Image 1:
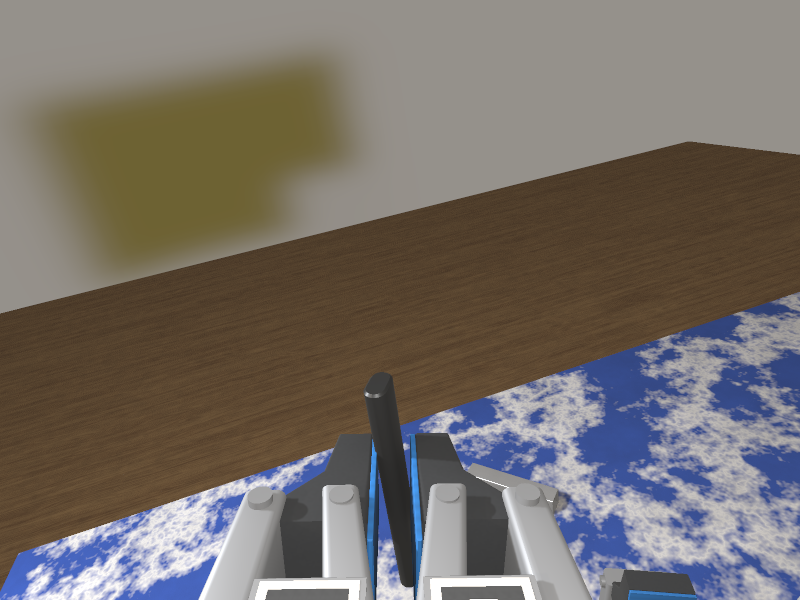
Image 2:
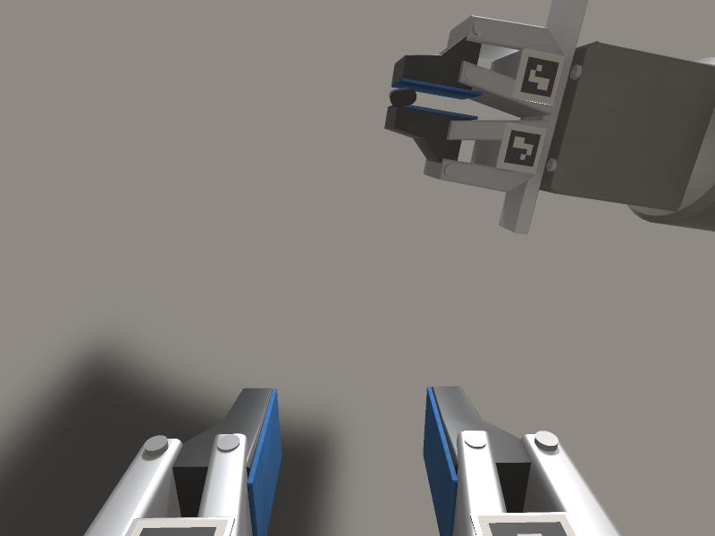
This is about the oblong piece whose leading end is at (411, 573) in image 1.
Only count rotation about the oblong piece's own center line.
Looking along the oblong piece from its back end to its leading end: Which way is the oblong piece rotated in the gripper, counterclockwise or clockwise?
clockwise
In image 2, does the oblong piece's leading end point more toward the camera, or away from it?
toward
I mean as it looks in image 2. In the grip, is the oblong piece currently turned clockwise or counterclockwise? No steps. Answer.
counterclockwise
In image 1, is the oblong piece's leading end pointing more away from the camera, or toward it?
away
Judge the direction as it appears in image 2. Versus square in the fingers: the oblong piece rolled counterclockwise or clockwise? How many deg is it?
18° counterclockwise
